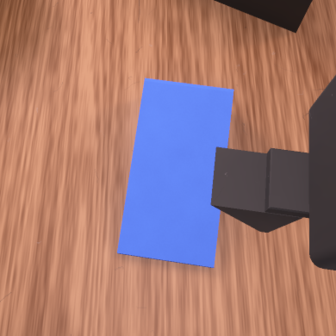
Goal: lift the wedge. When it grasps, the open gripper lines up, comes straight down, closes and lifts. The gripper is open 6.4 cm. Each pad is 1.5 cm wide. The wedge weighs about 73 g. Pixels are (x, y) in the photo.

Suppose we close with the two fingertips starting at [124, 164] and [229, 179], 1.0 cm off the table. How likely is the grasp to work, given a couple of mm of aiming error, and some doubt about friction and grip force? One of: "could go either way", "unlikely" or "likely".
likely
